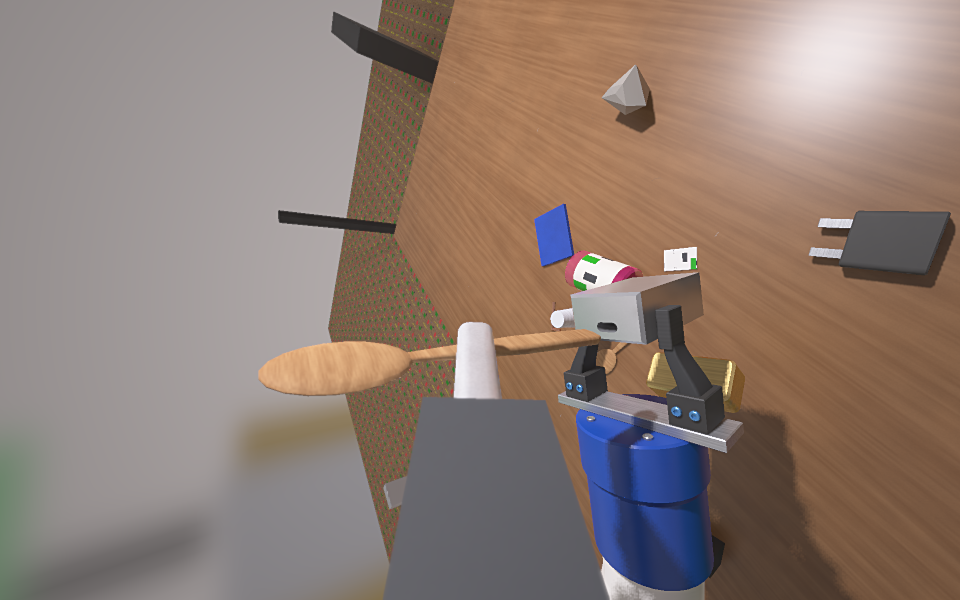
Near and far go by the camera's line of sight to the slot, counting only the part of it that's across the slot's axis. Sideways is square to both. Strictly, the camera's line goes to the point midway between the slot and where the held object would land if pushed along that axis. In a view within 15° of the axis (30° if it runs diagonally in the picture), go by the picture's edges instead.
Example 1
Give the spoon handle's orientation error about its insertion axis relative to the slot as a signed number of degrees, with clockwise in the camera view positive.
21°
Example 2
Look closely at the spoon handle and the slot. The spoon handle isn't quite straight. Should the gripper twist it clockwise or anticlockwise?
anticlockwise
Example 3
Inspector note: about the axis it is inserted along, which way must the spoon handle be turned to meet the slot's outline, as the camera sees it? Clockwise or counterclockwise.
counterclockwise
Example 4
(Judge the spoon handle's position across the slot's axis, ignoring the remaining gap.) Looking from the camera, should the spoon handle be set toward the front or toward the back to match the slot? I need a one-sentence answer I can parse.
It should be set toward the back.
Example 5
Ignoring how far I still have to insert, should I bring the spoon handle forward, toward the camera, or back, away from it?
I should bring it back.
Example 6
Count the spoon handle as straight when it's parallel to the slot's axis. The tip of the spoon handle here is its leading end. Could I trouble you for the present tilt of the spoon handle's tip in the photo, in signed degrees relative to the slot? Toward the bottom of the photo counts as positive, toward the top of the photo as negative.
+10°
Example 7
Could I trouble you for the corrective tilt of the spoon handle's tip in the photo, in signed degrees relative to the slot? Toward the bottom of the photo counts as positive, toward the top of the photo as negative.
-10°
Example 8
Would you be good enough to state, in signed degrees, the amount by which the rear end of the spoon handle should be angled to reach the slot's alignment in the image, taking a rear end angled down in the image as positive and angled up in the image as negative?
+10°
